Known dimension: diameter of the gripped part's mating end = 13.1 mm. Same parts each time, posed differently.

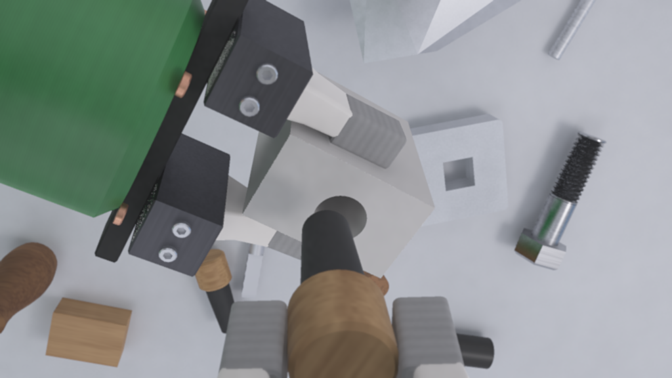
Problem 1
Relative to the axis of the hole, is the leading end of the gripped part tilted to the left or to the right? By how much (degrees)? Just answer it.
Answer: left, 3°
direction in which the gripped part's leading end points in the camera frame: [-0.08, -0.43, 0.90]

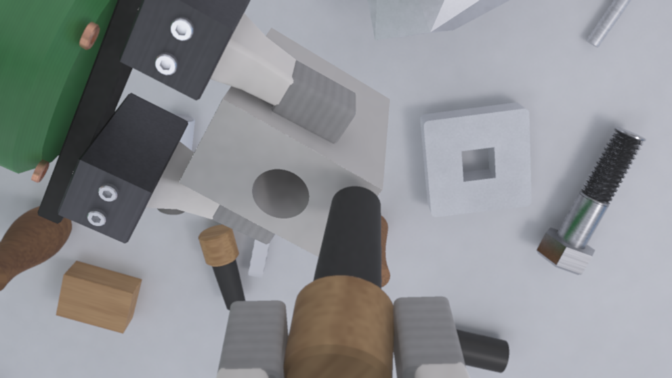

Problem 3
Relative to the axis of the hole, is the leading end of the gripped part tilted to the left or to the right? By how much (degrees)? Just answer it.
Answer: left, 2°
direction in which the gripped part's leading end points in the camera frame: [0.10, -0.62, 0.78]
